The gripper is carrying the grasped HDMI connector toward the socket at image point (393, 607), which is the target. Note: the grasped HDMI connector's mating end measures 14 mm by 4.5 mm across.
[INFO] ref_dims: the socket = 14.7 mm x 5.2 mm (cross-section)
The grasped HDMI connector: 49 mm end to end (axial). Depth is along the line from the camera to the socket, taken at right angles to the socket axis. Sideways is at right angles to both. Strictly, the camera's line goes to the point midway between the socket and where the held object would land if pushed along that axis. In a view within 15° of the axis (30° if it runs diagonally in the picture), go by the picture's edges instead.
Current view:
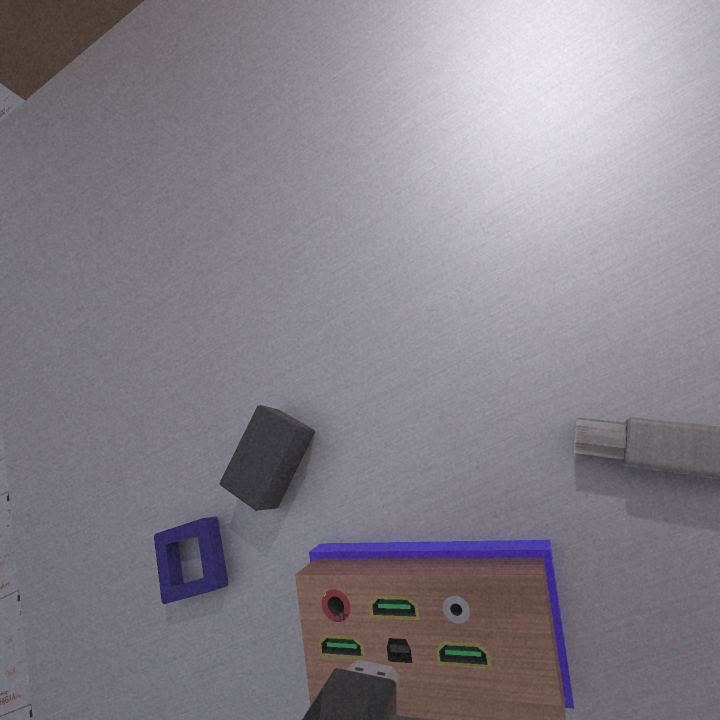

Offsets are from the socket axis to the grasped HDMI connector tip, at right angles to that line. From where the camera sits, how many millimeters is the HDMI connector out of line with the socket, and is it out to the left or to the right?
5.1 mm, to the right
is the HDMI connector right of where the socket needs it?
yes
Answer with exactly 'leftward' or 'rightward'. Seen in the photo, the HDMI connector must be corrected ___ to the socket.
leftward
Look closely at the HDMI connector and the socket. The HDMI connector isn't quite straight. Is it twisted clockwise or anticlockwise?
clockwise
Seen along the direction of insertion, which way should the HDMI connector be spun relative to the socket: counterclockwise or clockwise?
It should be spun counterclockwise.
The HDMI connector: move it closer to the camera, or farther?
Closer
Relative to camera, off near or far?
Far
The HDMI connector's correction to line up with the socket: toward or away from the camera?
Toward
